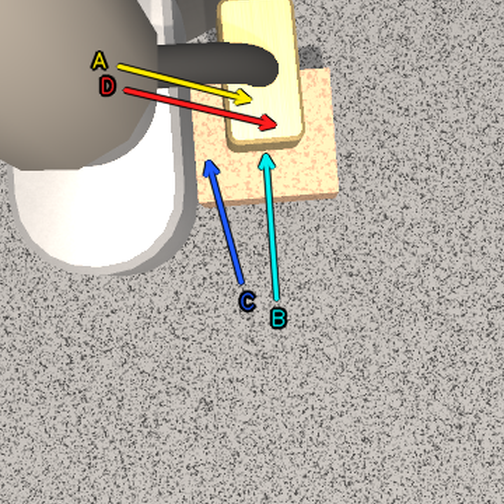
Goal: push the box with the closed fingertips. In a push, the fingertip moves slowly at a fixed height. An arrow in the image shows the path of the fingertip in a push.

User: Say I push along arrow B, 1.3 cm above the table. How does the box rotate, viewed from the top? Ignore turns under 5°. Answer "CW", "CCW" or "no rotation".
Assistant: no rotation
